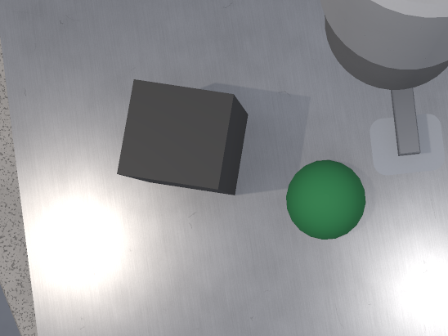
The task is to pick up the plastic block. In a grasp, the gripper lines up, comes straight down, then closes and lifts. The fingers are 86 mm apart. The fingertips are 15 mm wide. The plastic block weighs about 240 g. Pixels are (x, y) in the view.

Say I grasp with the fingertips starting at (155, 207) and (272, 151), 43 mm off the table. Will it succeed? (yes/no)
no
